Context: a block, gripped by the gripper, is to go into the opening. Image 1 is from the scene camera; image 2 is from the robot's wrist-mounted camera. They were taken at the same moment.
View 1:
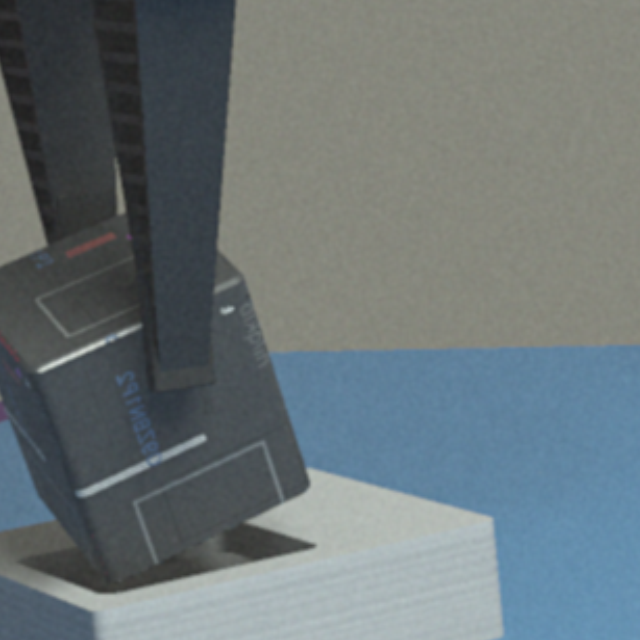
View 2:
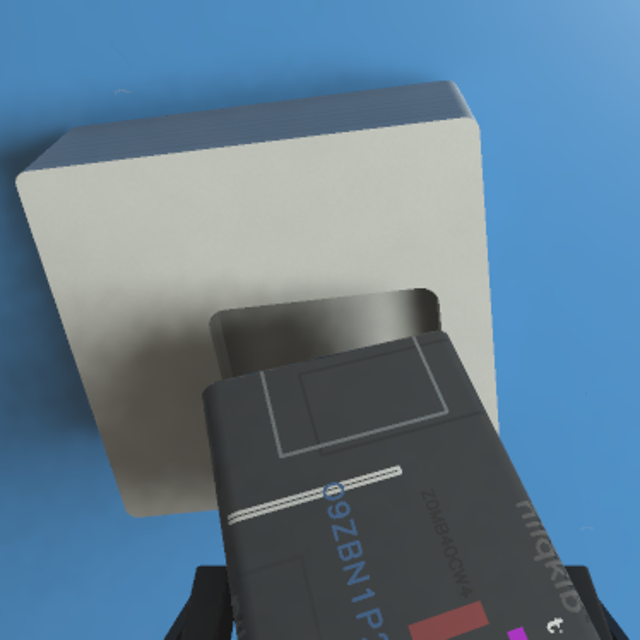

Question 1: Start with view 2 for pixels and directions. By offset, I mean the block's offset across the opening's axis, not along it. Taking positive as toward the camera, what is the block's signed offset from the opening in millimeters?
+3.3 mm

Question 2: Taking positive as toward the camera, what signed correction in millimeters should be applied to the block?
-3.3 mm

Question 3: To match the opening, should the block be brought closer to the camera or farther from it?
Farther

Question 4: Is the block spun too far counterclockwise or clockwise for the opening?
Clockwise

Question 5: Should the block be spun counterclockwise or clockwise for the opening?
Counterclockwise

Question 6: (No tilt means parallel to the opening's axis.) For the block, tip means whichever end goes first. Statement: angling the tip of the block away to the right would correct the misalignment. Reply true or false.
true

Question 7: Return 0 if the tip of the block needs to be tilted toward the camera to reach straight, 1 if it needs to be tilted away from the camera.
1

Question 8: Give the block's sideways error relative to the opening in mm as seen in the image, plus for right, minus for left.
-1.7 mm

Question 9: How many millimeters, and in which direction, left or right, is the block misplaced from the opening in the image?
1.7 mm, left
